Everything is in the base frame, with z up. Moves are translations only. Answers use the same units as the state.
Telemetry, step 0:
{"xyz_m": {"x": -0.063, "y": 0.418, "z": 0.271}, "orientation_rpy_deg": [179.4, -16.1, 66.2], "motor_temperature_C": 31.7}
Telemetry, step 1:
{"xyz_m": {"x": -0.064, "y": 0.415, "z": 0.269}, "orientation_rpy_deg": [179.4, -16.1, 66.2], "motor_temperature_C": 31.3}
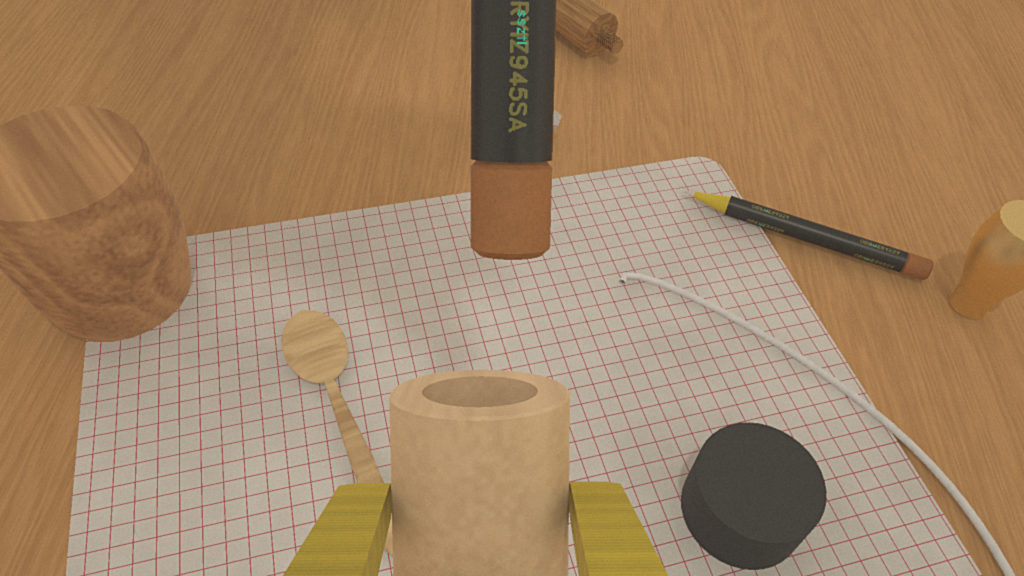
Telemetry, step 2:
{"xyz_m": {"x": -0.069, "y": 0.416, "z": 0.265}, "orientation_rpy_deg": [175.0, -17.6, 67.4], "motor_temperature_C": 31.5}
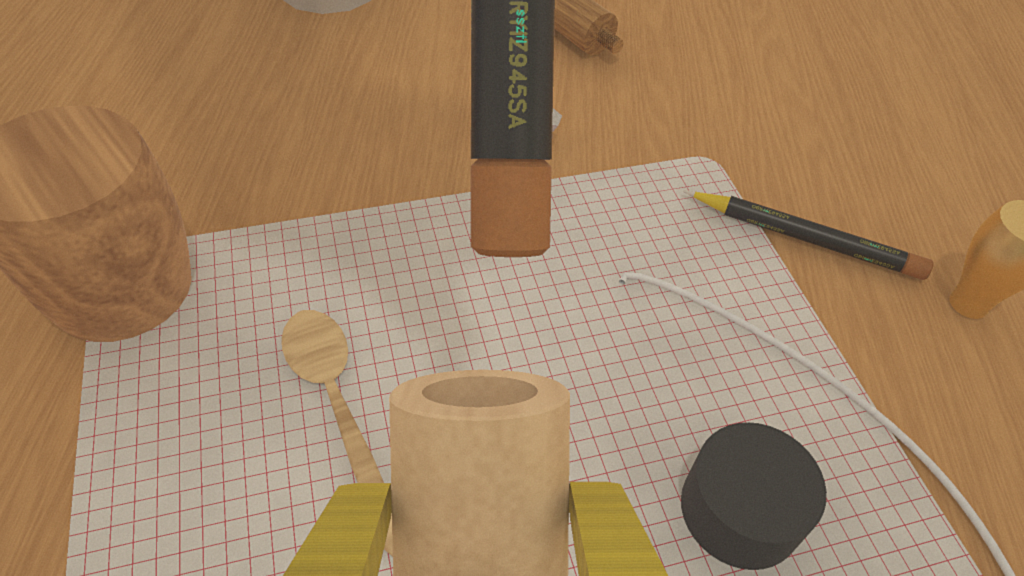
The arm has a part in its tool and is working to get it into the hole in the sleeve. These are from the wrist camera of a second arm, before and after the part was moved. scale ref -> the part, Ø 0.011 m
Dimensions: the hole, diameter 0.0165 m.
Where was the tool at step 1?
{"x": -0.064, "y": 0.415, "z": 0.269}

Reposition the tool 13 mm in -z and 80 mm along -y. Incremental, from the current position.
{"x": 0.000, "y": -0.080, "z": -0.013}
